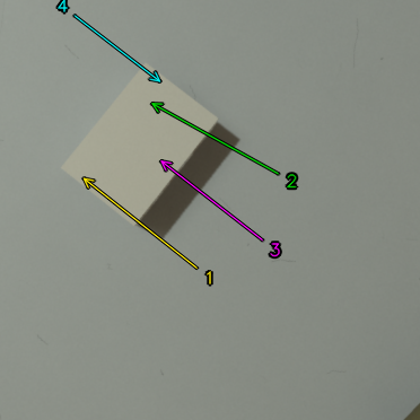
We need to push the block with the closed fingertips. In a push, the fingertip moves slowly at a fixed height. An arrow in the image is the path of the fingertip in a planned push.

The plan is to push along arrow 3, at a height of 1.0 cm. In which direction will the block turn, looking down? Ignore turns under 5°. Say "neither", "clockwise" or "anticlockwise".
neither

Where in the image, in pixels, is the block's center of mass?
(141, 146)

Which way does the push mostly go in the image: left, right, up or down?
left
